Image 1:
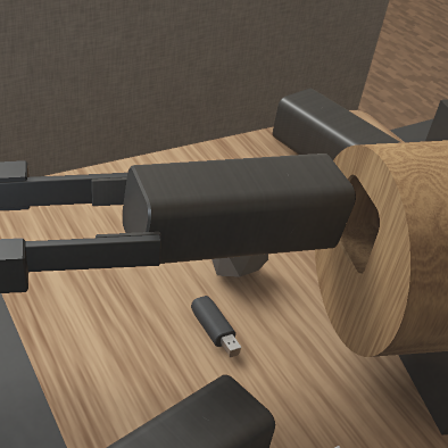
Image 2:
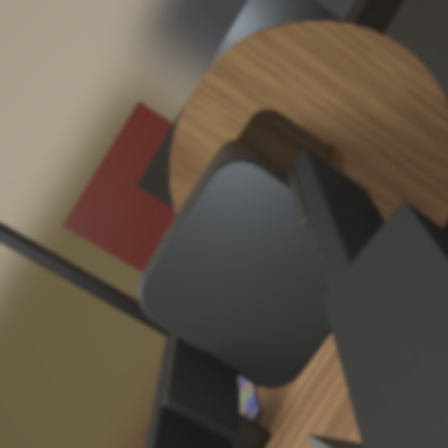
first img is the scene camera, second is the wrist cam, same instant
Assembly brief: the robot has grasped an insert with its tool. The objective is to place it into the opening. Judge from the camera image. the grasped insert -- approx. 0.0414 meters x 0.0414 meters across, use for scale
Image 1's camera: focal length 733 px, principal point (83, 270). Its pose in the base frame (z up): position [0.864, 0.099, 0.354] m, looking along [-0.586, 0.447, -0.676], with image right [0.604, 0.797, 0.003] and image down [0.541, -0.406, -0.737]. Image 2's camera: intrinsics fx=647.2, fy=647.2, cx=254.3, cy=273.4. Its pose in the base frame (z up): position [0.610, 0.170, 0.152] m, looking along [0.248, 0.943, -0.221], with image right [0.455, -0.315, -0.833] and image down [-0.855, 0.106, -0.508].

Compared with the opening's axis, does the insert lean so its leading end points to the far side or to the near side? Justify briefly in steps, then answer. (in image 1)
Leading end at (330, 200)
50 mm back along its center line: (244, 207)
If it were straight, that would be at (240, 205)
The difference has a component of 3.6 px to the near side
At about 0.55 px/mm, that's 3.6 / 0.55 = 6.5 mm
Its back end leans asin(6.5 / 50) = 7° that way, so its leading end points to the far side
=> far side

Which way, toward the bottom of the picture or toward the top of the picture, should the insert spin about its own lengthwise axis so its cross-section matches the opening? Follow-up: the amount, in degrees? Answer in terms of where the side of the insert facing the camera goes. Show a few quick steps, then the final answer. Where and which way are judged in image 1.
Across its leading end, its midline runs from (319, 228) to (341, 171)
Matched to the opening, that would run from (319, 228) to (341, 170)
So it's rolled about 1° toward the bottom of the picture
=> 1 degree up

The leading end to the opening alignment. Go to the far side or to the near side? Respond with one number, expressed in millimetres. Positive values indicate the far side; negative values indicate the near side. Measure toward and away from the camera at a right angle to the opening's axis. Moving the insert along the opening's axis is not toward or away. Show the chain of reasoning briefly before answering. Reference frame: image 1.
Image 1: leading end at (330, 200), opening at (355, 225)
Image 2: leading end at (245, 208), opening at (278, 177)
Let g be the gap along the axis, d the offset away from image 1's camera, and s the offset downward in image 1
s ≈ -13.9 mm
In image 1 it looks 12.5 mm out along the axis: 0.91 g + 0.42 d + 0.01 s = 12.5
In image 2 it looks 7.5 mm out along the axis: 0.23 g + 0.96 d + 0.18 s = 7.5
Solving: g = 10.2 mm, d = 8.0 mm
=> -8.0
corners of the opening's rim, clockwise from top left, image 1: (351, 170), (381, 218), (360, 279), (333, 230)
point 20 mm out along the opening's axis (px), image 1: (319, 227)
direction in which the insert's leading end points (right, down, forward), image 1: [0.98, -0.09, 0.20]
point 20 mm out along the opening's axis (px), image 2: (282, 189)
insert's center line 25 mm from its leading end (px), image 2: (247, 218)
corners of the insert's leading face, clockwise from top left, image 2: (231, 135), (317, 194), (259, 277), (174, 222)
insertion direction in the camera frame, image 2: [-0.03, -0.36, 0.93]
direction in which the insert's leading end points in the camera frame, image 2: [-0.04, -0.23, 0.97]
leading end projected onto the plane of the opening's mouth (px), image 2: (245, 201)
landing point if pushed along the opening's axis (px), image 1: (348, 199)
